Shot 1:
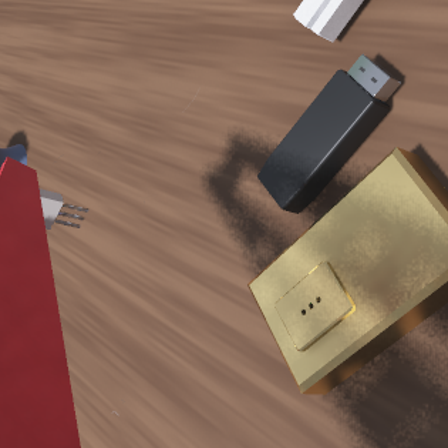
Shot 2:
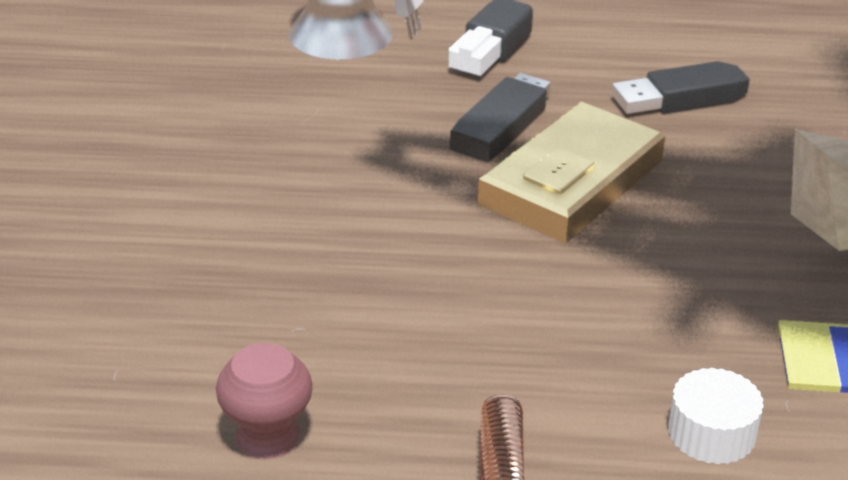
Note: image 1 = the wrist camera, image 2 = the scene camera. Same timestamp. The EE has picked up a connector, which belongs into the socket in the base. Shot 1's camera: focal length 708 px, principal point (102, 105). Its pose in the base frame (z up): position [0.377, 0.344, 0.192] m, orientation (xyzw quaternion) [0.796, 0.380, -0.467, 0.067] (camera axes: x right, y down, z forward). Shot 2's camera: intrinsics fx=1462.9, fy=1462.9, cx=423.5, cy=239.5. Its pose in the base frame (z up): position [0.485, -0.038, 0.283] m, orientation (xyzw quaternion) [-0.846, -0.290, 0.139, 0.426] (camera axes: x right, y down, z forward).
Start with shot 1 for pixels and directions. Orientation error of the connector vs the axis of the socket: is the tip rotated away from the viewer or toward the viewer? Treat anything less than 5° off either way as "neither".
Toward

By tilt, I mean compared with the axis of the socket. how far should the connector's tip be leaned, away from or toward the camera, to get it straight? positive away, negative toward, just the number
+10°

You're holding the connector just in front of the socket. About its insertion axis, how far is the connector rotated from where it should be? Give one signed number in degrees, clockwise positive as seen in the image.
-11°

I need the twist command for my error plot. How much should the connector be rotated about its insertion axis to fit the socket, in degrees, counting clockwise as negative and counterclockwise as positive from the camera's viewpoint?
-11°

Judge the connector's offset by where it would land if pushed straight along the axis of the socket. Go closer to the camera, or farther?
Closer.

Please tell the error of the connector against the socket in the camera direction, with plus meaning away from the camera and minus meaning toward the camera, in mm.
+40 mm
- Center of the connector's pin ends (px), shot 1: (83, 218)
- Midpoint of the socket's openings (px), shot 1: (310, 306)
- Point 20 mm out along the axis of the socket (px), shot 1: (252, 297)
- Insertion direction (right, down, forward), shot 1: [0.79, 0.25, 0.55]
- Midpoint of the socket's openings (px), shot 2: (559, 167)
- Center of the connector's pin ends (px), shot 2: (415, 34)
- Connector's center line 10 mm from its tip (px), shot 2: (409, 1)
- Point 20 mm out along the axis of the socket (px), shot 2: (564, 107)
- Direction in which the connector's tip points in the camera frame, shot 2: [0.16, 0.80, 0.58]
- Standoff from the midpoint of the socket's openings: 40 mm
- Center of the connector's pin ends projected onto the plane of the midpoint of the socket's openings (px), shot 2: (414, 157)
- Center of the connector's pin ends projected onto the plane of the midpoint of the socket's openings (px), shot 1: (198, 241)
